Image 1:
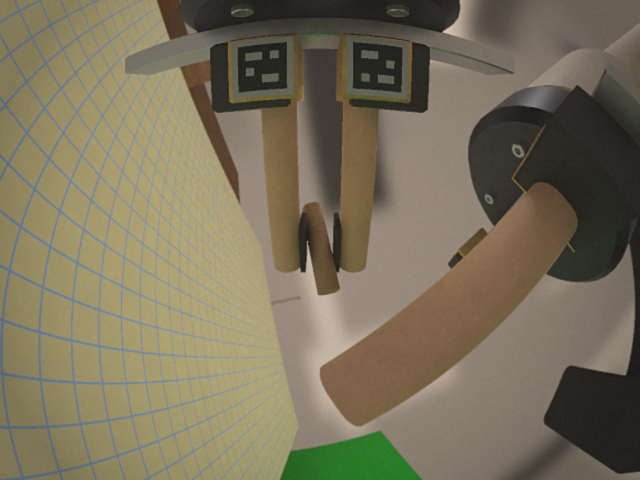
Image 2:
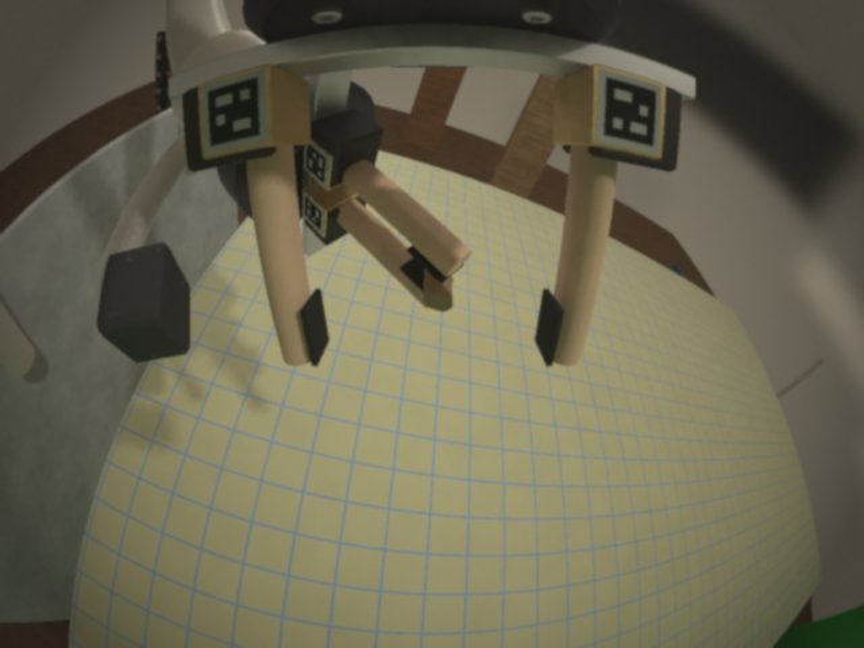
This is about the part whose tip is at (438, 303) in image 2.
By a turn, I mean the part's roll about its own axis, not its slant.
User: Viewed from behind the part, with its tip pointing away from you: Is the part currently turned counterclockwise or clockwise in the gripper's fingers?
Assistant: counterclockwise

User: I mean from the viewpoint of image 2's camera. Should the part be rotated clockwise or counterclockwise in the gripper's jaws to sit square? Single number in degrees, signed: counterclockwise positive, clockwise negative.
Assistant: 10

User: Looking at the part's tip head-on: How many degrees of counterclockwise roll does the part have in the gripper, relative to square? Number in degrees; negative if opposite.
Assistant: -10
